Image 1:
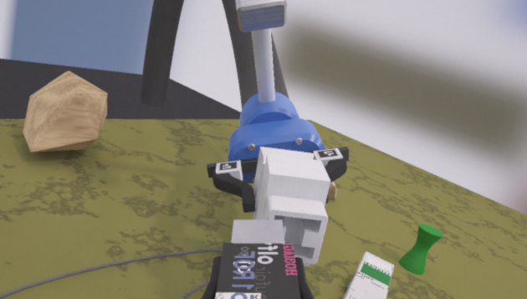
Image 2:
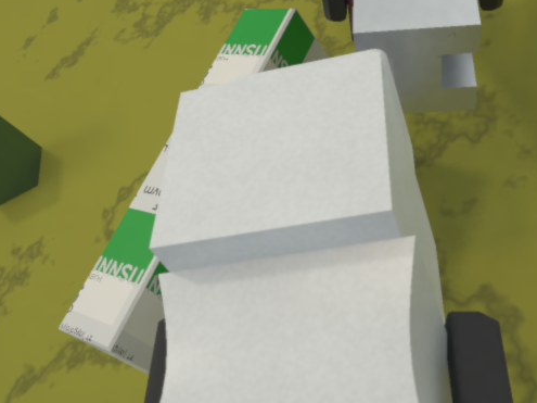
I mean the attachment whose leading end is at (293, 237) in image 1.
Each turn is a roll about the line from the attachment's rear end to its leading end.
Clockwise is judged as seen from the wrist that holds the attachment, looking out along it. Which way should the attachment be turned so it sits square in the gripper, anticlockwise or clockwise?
clockwise
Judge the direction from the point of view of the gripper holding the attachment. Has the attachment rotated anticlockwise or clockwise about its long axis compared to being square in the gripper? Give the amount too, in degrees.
anticlockwise, 15°
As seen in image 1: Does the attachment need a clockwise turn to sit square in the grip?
no
